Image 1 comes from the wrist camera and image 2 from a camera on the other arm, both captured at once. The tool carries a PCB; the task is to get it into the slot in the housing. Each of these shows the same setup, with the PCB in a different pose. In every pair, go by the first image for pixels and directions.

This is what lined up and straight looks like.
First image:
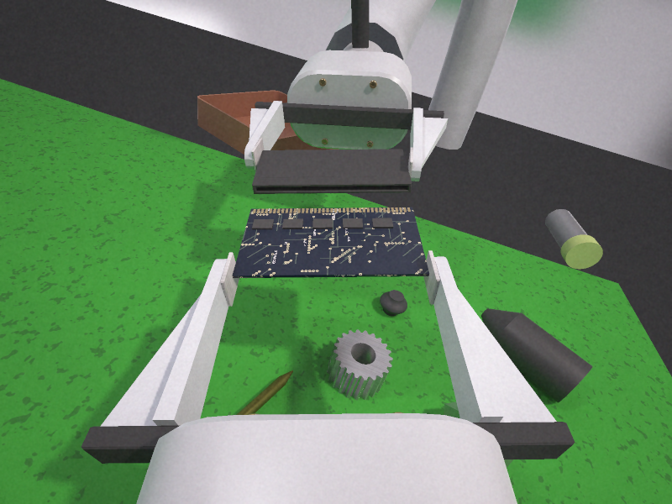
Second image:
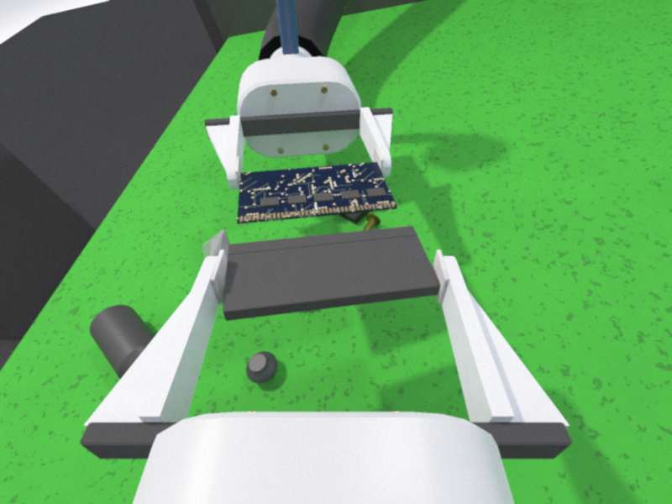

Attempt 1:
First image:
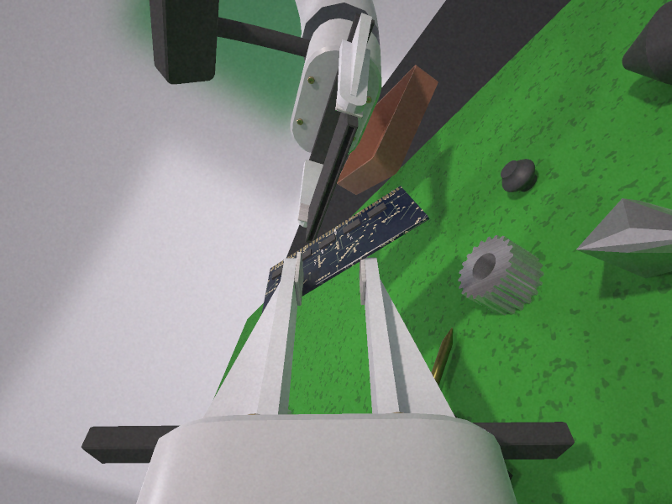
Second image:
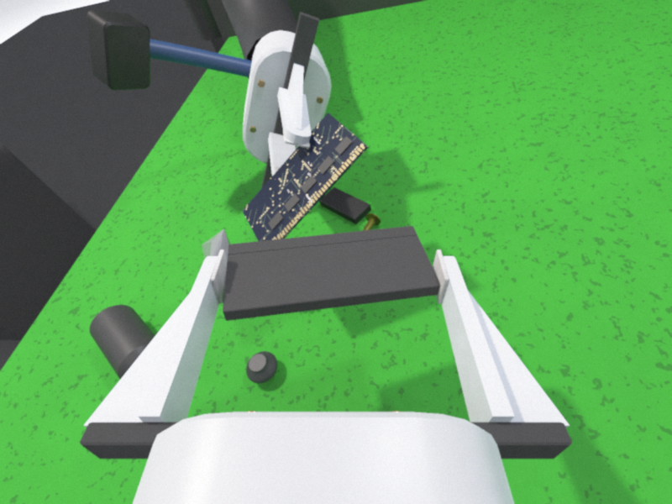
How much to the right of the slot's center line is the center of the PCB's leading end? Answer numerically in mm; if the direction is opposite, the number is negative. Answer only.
3.7
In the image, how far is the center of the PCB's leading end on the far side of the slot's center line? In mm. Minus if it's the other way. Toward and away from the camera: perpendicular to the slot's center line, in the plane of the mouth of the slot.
0.8
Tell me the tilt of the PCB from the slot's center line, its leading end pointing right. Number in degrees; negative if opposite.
-4
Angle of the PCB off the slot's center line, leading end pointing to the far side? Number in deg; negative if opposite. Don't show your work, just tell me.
18
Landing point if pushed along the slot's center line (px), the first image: [334, 193]
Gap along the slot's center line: 33.4 mm

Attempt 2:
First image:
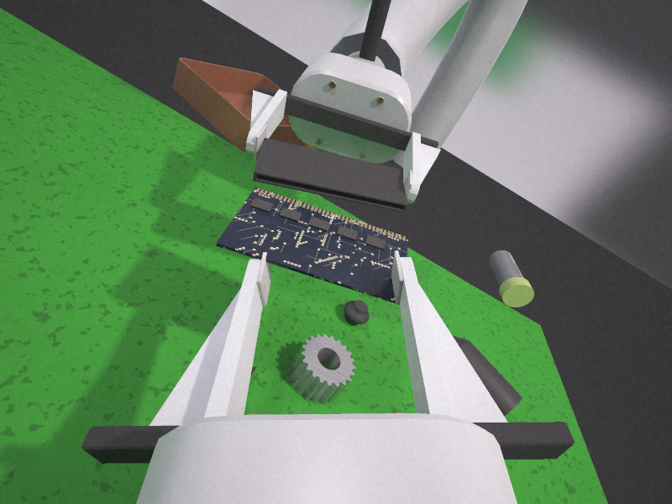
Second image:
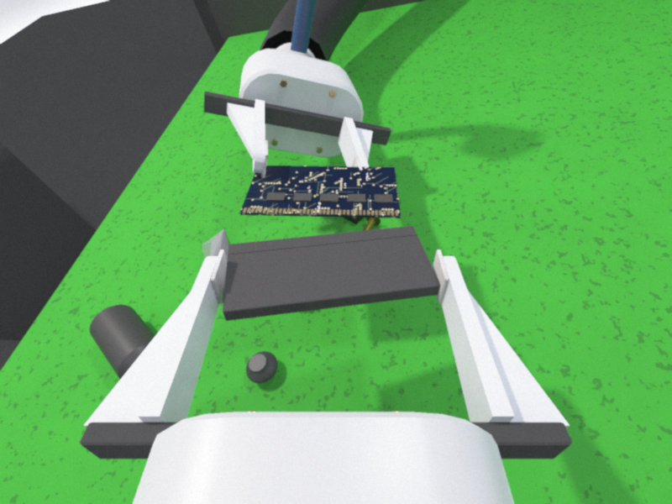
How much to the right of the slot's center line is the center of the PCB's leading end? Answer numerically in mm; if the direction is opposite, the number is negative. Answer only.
-0.3
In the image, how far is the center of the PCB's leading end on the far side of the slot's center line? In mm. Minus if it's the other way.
-0.1
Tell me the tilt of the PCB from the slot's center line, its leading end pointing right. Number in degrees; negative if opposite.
11
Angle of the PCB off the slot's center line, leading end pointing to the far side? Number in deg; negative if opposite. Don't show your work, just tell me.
3
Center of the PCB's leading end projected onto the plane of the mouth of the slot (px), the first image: [332, 193]
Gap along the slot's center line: 17.7 mm

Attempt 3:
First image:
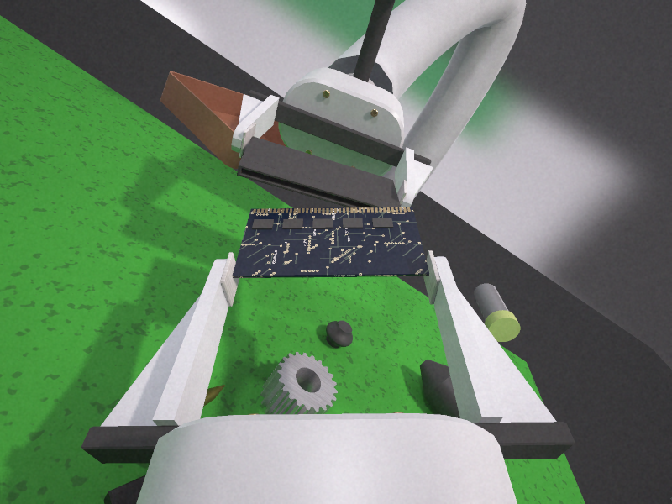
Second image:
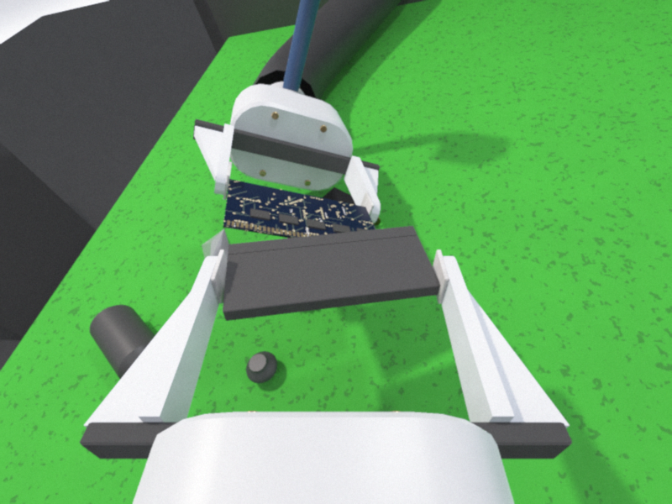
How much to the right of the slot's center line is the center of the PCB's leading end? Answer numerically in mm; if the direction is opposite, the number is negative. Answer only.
4.5
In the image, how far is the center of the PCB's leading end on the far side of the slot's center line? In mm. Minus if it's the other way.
5.4
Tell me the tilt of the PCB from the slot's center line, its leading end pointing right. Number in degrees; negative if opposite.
0
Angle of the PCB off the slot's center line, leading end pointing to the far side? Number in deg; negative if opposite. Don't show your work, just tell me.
-6
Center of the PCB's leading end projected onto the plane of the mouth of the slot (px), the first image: [331, 204]
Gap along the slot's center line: 4.3 mm

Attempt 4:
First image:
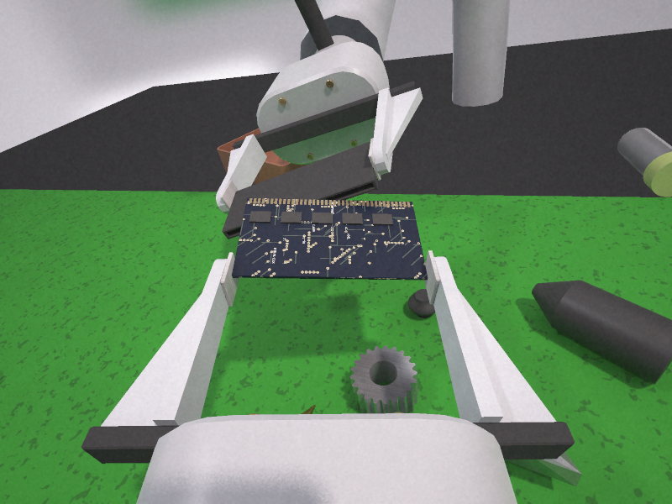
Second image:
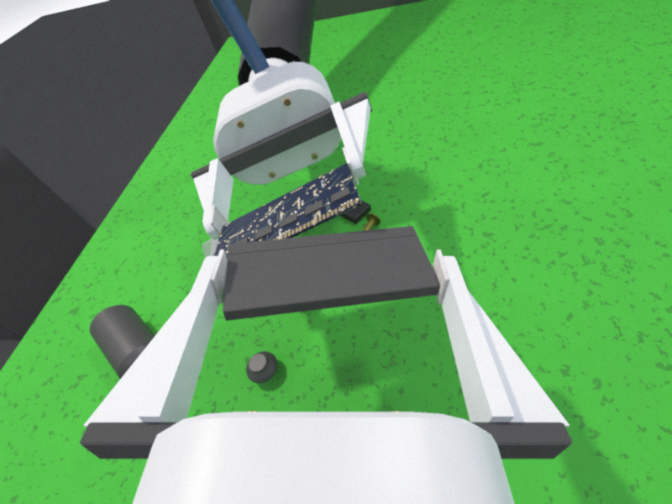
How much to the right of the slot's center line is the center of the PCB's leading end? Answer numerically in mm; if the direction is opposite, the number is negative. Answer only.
16.4
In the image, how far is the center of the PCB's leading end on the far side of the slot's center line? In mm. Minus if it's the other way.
-9.2
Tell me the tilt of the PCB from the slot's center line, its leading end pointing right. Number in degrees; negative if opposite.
-2
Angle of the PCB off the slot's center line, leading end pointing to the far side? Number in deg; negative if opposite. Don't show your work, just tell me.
-8
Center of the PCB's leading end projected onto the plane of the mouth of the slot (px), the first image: [330, 199]
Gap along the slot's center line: 1.0 mm
